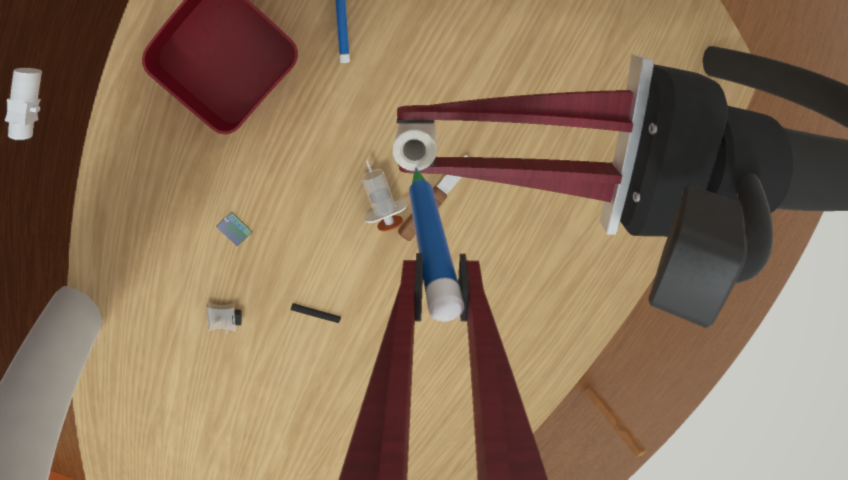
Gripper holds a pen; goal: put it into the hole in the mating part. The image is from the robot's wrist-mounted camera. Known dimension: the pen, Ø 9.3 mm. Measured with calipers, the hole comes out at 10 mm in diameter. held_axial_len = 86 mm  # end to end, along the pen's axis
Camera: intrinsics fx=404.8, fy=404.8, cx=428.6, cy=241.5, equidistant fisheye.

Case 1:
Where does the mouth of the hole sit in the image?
[414, 151]
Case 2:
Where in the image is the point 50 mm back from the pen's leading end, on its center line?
[429, 232]
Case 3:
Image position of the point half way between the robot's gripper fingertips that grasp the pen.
[440, 268]
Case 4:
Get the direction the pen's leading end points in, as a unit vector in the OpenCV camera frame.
[-0.12, -0.57, 0.81]
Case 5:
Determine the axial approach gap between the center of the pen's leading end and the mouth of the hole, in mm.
0.2 mm
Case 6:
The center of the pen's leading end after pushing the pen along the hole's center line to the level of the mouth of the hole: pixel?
[415, 168]
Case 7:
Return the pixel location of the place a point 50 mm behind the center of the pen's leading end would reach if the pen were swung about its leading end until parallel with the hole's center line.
[409, 232]
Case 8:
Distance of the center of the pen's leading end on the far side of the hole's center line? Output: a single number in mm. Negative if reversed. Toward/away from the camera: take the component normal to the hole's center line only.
+7.8
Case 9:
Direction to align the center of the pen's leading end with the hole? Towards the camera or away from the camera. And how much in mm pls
Towards, 7.8 mm
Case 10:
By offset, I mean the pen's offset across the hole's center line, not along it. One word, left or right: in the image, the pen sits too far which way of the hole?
right
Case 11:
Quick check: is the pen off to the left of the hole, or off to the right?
It's off to the right.
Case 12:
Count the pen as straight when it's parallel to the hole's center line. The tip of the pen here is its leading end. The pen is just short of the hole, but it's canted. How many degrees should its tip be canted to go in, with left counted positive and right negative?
-7°
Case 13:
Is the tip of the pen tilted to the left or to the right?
The tip is tilted to the left.
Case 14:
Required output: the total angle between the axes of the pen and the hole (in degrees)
7 degrees
